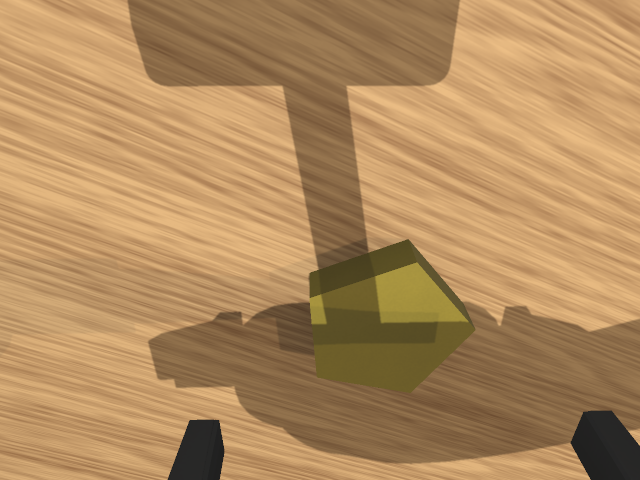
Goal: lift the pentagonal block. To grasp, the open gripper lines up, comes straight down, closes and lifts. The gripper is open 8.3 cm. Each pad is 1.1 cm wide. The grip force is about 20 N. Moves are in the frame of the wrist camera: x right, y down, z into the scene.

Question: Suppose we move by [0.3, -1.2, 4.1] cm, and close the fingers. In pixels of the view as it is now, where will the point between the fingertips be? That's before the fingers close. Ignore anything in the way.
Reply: [387, 339]

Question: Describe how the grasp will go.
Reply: It's held firmly, and lifts cleanly.

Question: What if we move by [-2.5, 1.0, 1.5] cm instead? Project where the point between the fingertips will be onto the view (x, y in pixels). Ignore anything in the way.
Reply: [296, 446]

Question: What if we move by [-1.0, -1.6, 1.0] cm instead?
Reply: [354, 351]

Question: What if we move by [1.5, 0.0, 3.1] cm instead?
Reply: [431, 388]

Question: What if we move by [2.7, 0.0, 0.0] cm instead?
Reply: [517, 431]

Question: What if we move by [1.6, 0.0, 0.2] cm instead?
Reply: [467, 427]

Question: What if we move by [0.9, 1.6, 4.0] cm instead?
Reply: [405, 428]

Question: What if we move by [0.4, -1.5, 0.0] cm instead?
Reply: [416, 365]
